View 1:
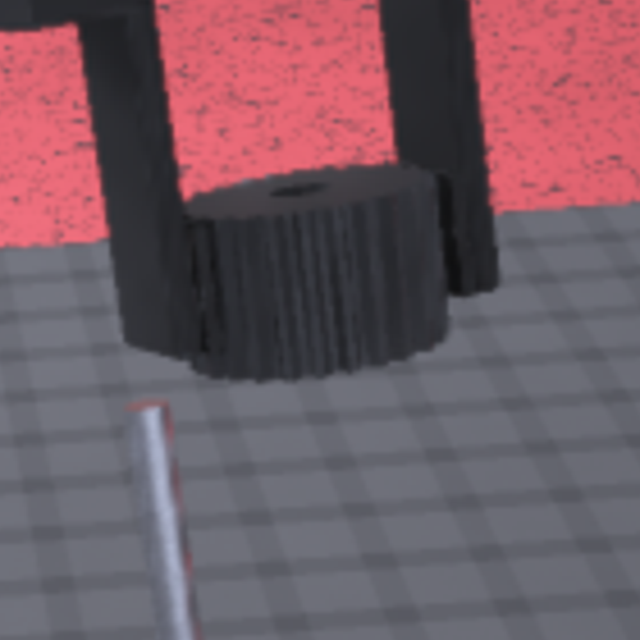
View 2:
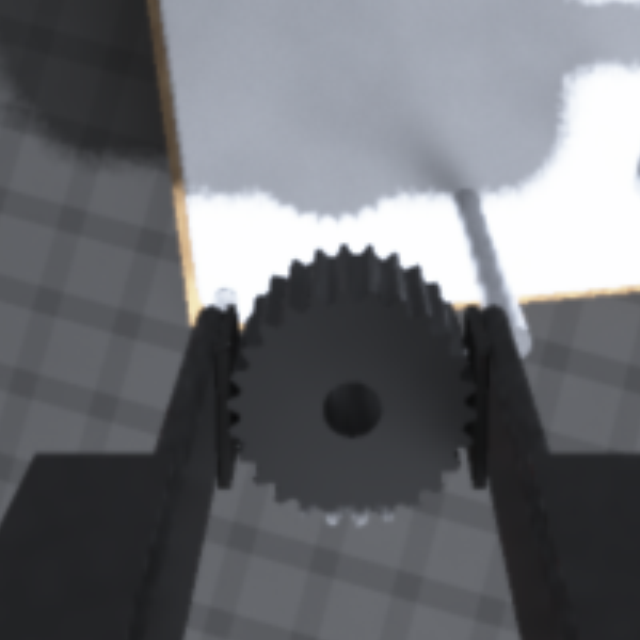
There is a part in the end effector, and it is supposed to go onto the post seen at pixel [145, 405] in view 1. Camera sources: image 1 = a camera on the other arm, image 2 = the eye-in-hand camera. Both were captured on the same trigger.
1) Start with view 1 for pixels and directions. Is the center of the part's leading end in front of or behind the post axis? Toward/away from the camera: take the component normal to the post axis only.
Behind

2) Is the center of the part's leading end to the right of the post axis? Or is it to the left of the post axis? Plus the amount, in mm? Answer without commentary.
Right, 21 mm

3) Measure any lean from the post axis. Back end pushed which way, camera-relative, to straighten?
Away from the camera.

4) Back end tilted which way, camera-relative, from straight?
Toward the camera.
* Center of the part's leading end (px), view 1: (319, 348)
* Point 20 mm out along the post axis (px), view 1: (121, 233)
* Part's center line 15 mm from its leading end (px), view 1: (304, 221)
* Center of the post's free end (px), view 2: (511, 343)
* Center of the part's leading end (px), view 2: (351, 349)
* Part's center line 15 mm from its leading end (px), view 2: (352, 396)
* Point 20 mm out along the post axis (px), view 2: (533, 411)
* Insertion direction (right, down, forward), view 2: [0.00, -0.19, 0.98]
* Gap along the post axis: 2 mm
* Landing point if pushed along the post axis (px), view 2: (351, 343)
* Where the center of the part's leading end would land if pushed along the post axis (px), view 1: (321, 364)
